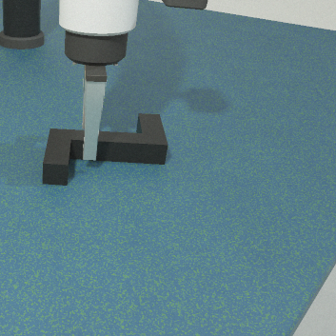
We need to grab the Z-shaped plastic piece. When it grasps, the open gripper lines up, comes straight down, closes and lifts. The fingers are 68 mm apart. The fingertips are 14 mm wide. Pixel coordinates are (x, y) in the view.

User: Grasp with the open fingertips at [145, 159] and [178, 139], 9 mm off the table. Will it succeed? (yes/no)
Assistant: no
